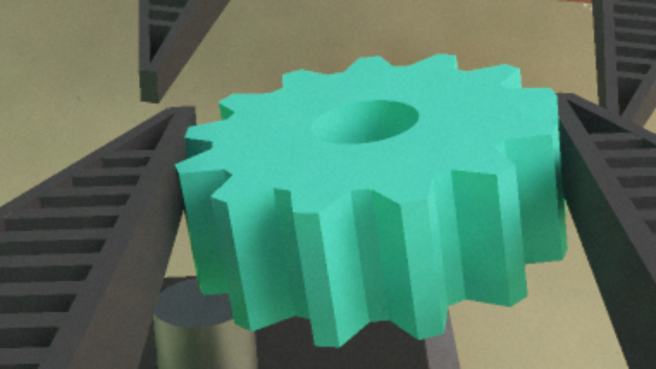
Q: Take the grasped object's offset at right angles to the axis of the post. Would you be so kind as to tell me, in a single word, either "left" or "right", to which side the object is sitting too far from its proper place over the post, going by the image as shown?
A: right
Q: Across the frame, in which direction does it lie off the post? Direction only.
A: right
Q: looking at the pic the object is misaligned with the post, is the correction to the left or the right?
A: to the left
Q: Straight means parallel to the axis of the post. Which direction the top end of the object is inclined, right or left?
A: It is inclined to the left.
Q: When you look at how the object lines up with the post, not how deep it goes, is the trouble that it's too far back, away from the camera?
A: No
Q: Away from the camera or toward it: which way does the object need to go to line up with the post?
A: away
